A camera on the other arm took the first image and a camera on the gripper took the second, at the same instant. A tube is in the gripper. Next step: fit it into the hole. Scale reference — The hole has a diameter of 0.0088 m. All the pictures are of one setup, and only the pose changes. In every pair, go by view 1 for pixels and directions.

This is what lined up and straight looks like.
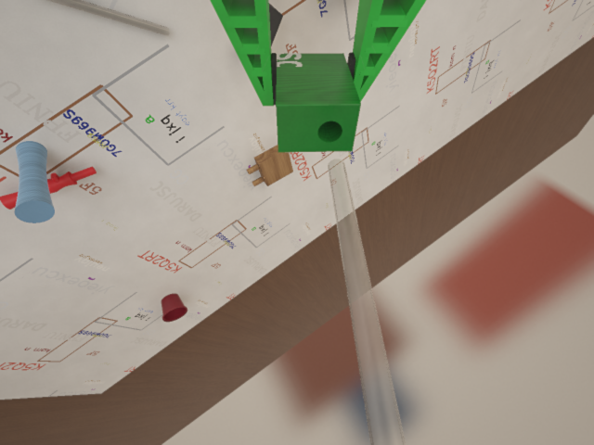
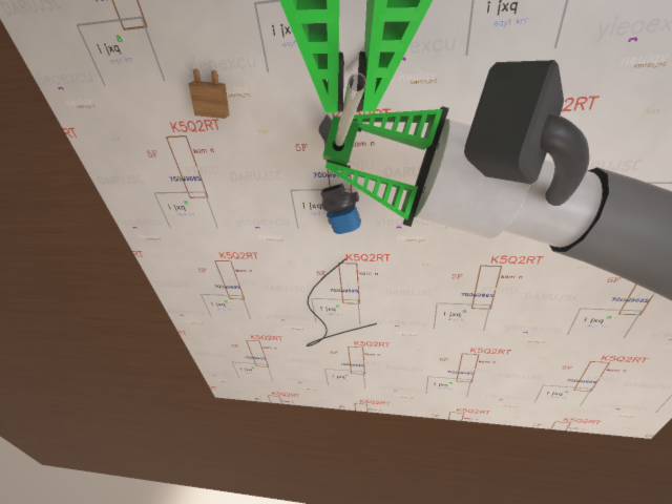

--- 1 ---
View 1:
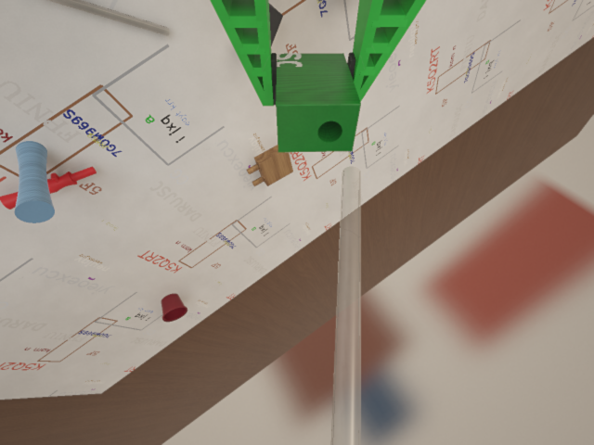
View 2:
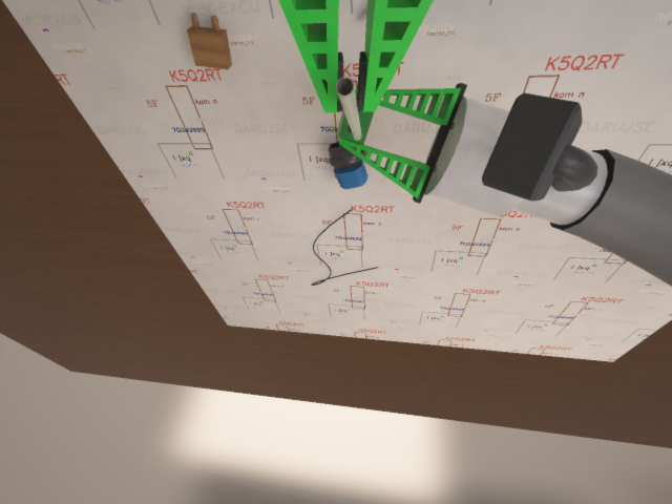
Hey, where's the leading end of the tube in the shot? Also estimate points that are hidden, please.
(351, 172)

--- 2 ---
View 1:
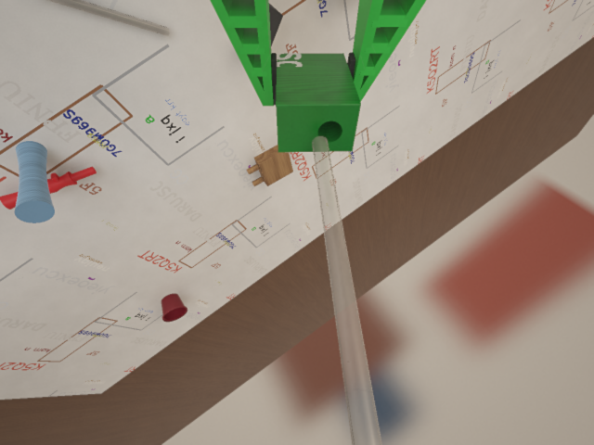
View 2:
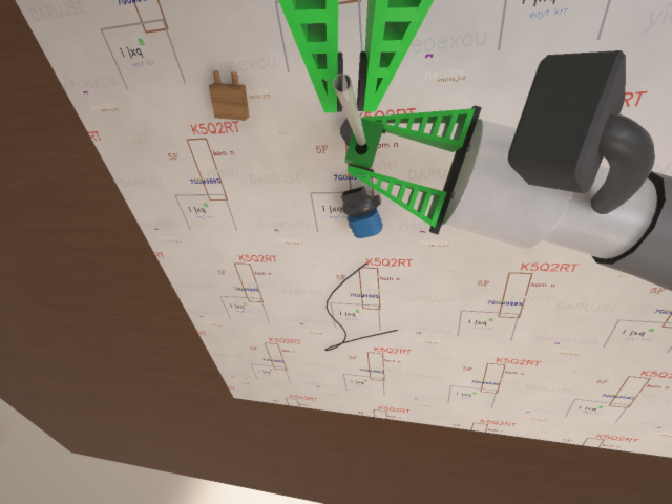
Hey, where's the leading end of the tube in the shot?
(319, 142)

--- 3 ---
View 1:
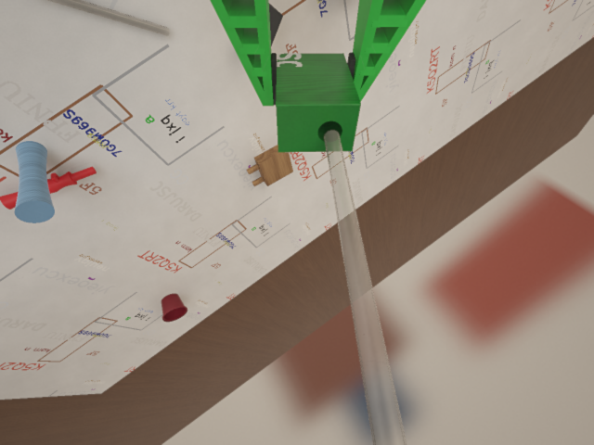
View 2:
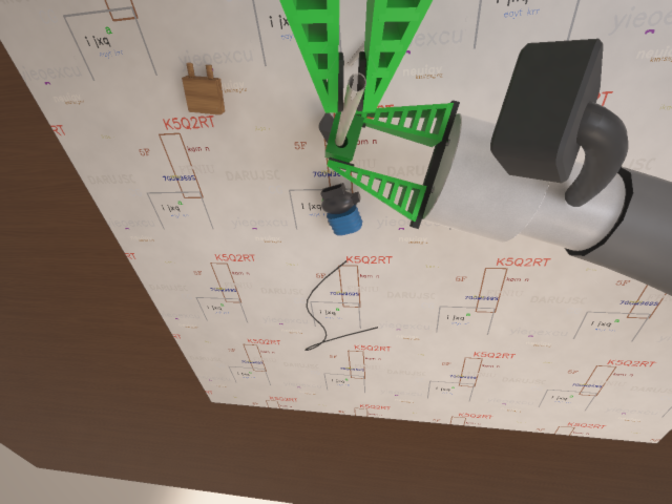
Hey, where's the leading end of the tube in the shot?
(331, 136)

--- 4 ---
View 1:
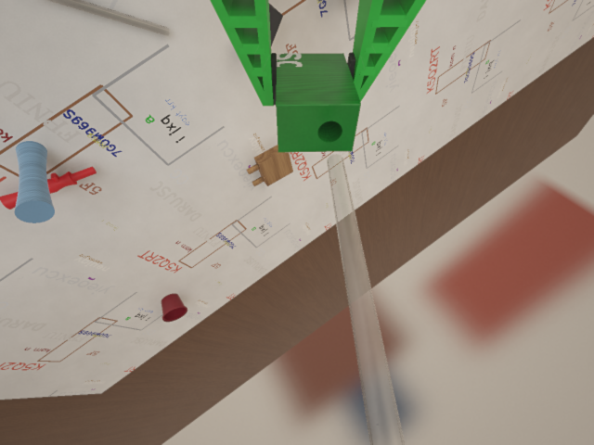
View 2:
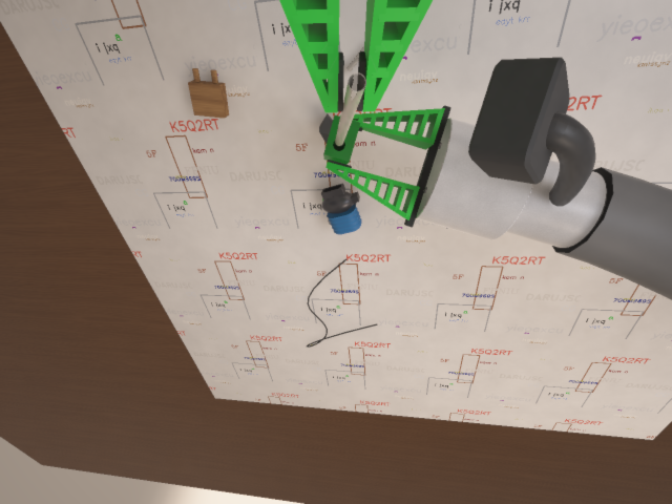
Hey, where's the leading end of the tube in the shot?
(335, 160)

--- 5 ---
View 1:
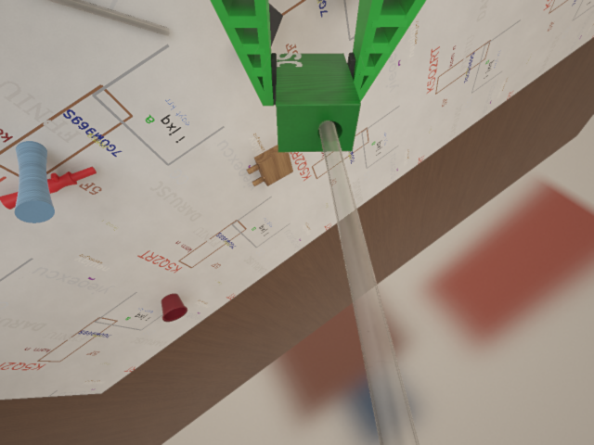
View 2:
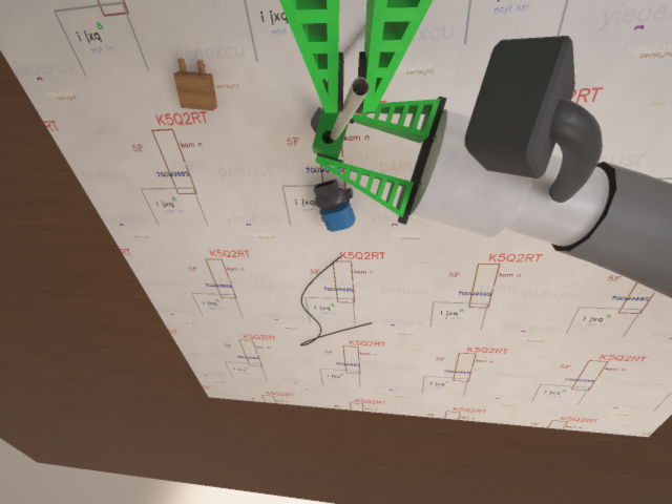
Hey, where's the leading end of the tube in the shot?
(326, 127)
